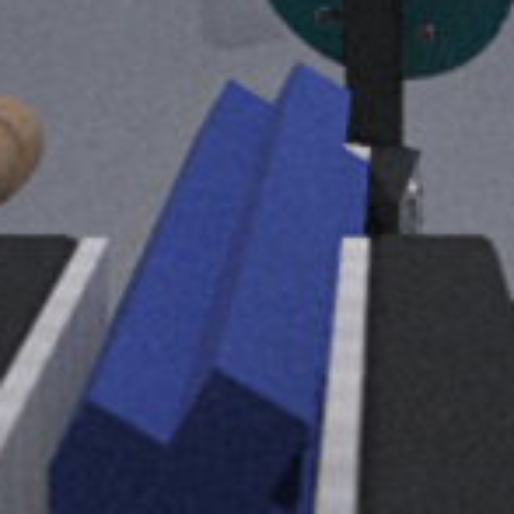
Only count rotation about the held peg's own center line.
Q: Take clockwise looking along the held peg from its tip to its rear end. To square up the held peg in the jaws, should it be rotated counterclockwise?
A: No
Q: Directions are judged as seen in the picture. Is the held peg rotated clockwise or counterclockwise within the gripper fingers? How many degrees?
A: 30.8° clockwise
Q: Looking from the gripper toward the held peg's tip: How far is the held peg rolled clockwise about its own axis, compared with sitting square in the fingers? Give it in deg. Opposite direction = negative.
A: 30.8
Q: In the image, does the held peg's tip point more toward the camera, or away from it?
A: Away
